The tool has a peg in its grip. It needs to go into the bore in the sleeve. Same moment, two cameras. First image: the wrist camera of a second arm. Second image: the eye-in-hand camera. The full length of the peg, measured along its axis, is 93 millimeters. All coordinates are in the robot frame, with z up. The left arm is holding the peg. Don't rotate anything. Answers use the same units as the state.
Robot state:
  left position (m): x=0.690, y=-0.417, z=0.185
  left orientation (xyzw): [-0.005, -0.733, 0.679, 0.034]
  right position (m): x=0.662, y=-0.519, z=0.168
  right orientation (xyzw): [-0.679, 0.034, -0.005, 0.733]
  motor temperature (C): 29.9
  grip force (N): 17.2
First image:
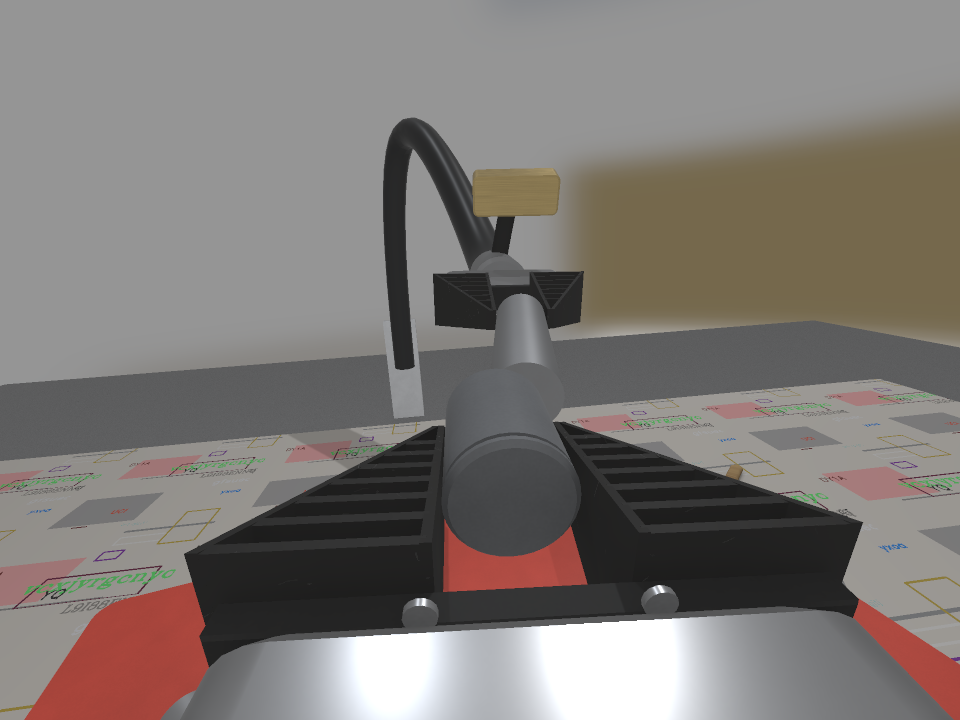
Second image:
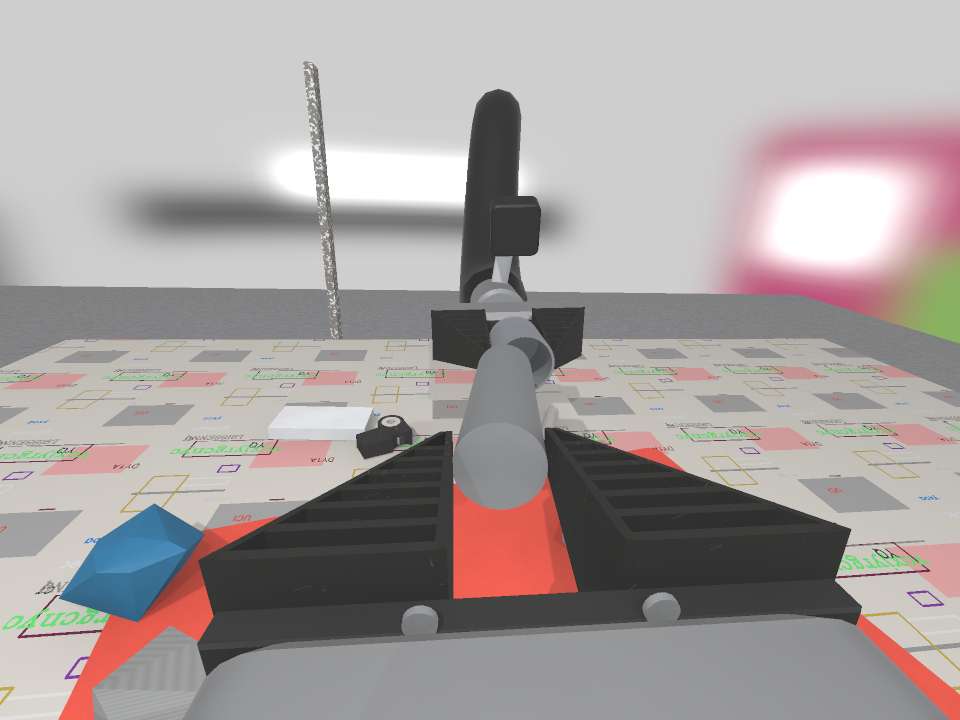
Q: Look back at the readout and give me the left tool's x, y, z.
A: x=0.690, y=-0.417, z=0.185

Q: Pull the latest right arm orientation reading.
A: [-0.679, 0.034, -0.005, 0.733]
